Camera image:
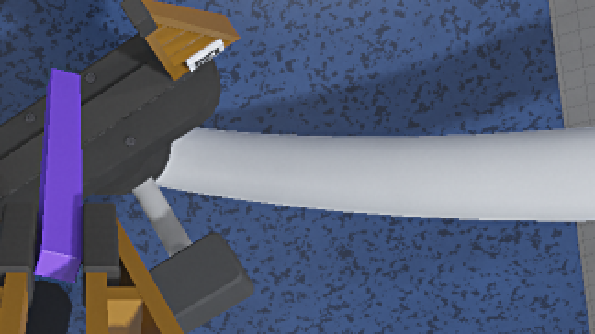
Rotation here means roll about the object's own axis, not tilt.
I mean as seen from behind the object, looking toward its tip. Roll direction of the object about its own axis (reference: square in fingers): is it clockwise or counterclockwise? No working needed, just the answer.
clockwise

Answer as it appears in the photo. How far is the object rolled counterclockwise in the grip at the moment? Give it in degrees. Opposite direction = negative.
-16.0

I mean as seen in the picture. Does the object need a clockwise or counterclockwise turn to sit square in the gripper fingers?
counterclockwise

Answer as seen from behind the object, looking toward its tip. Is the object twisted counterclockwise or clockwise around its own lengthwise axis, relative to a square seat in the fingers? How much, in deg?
clockwise, 16.0°
